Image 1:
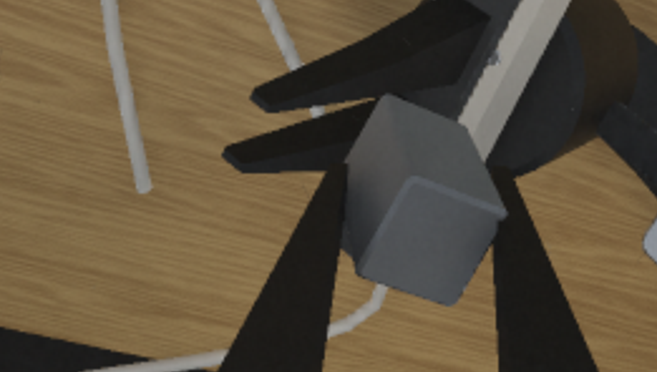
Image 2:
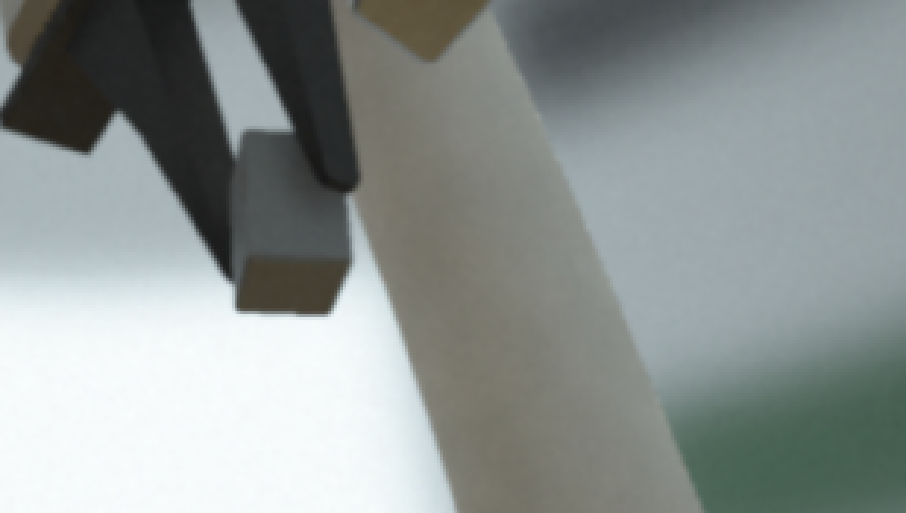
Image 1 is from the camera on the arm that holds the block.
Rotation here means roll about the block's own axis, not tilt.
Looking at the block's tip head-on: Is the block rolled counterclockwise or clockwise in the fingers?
counterclockwise

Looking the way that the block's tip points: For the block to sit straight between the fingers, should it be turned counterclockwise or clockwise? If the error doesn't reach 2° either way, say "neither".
counterclockwise

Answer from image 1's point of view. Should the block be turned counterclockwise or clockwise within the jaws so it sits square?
counterclockwise

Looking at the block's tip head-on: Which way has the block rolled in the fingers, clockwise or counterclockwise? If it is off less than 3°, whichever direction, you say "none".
counterclockwise
